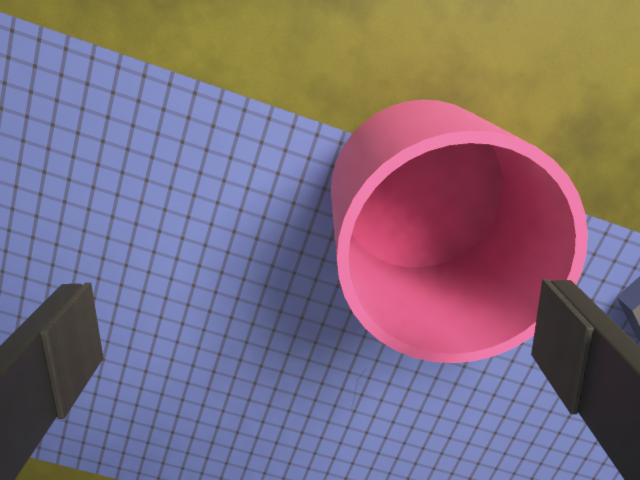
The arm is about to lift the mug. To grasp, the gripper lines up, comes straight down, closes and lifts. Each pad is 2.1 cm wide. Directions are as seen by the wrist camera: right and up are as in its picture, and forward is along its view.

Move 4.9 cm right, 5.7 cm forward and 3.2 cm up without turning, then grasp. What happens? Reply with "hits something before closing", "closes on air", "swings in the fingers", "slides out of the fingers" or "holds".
holds
